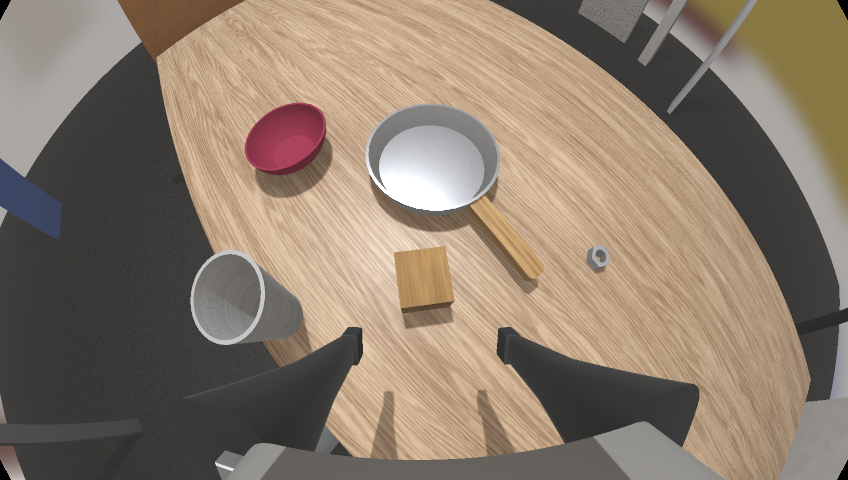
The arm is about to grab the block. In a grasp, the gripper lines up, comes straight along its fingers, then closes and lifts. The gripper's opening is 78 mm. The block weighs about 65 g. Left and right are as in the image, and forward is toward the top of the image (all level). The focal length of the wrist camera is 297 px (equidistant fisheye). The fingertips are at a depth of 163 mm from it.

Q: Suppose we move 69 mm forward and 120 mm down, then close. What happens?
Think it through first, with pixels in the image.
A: Open fingertips: (384, 275) and (461, 276)
Their height above the table: 14 mm
Way in: clear.
The fingers overlap it by 33 mm from their tips.
Width at the pads: 51 mm
Once gripped, the pads press on it about 5° from head-on.
Weight: about 65 g
Center of mass: (422, 281)
The pads can hold that.
Answer: It's held firmly, and lifts cleanly.
